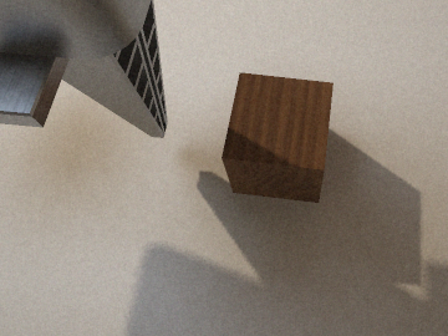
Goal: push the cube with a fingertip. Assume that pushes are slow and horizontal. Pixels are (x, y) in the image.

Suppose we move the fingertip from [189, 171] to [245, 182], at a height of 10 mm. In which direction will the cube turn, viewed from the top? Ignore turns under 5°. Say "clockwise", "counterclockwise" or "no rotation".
counterclockwise
